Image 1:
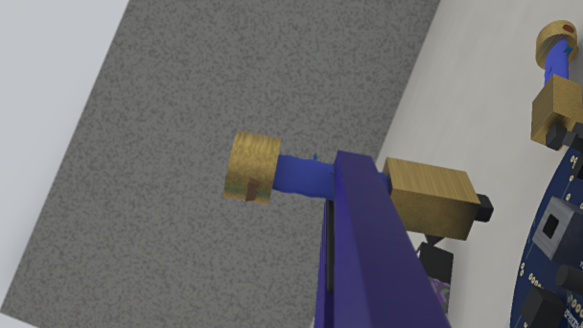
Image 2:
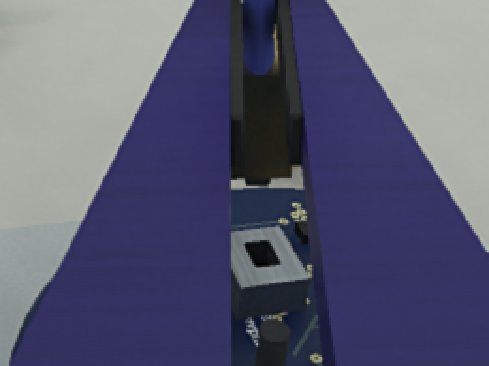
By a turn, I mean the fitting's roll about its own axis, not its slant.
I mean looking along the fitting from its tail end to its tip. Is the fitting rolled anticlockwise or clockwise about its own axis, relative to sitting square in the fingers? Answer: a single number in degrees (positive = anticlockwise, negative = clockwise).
0

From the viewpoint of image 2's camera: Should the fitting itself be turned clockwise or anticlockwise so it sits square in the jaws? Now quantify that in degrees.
0°

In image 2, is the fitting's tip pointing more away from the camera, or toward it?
away

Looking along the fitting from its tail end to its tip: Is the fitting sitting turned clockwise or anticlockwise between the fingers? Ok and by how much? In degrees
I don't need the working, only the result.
0°
